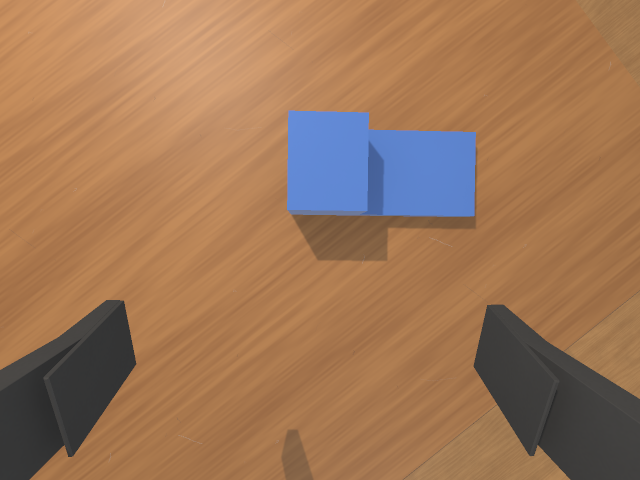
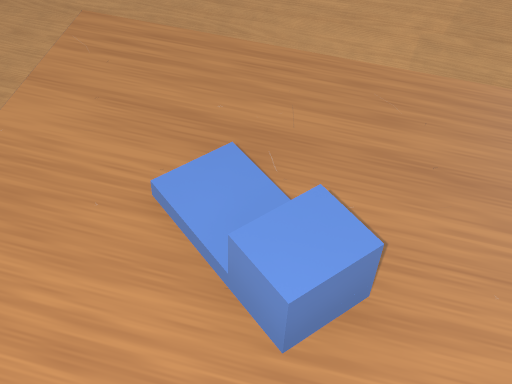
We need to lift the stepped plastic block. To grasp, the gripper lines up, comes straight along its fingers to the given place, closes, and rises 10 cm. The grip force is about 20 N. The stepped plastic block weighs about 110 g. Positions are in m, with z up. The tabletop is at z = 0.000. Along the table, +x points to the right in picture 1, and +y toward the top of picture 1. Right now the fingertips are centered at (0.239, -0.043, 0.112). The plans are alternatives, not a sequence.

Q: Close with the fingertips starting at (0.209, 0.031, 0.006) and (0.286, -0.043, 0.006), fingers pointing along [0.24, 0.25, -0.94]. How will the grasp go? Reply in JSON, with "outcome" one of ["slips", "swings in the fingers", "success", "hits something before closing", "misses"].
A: {"outcome": "slips"}

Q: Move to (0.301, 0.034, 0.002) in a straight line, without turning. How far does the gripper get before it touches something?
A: About 0.102 m

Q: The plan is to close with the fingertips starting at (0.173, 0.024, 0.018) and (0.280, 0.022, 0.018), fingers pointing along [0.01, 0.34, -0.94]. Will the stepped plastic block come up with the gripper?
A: Yes.
